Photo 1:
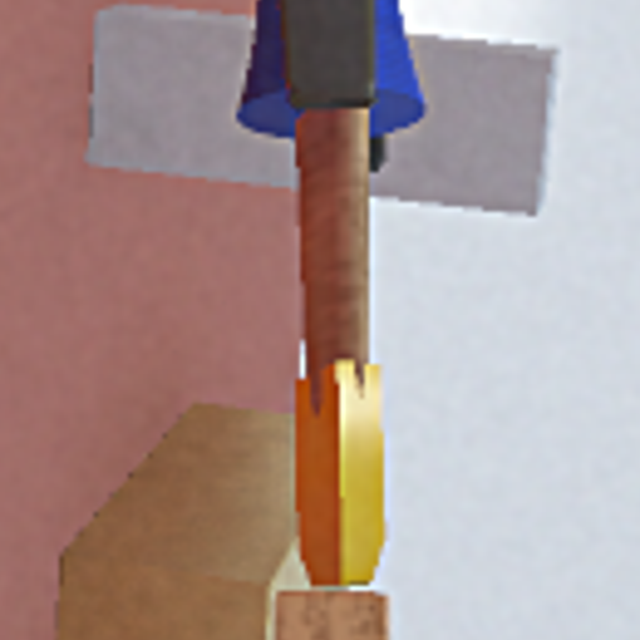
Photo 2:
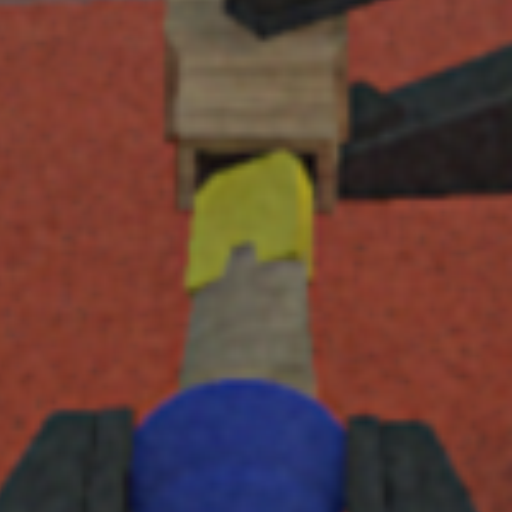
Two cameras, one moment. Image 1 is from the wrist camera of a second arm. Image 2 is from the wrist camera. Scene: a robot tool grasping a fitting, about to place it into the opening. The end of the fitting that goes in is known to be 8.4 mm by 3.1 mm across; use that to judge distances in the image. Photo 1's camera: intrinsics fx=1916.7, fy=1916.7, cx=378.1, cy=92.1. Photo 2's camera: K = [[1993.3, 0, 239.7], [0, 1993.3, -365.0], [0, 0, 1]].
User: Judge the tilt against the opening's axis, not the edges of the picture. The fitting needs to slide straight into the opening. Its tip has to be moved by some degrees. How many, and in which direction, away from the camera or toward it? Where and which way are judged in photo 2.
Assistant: 3 degrees, away from the camera.
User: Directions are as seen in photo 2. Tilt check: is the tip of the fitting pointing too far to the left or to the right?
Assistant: right
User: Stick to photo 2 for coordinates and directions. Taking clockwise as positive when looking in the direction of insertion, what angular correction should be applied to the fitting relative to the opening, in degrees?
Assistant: 24°
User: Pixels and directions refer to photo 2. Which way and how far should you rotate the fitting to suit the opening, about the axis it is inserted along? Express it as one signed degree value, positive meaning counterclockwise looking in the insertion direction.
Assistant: -24°
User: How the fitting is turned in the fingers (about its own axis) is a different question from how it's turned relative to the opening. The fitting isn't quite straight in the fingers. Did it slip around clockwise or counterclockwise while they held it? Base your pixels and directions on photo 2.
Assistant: It slipped around counterclockwise, 24 degrees.
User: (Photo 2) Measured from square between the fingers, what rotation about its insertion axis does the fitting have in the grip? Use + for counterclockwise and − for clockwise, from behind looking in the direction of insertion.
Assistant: 24°
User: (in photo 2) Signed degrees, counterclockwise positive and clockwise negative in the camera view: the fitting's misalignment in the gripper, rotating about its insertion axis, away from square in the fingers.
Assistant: 24°
